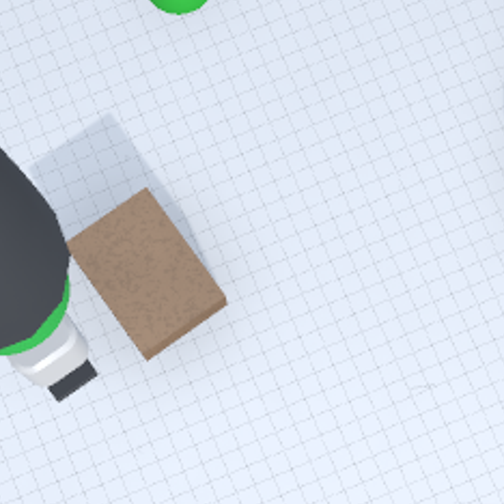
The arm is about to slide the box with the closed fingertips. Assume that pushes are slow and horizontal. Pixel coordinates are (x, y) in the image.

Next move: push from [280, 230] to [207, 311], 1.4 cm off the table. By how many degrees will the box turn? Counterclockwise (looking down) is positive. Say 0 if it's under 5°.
-20
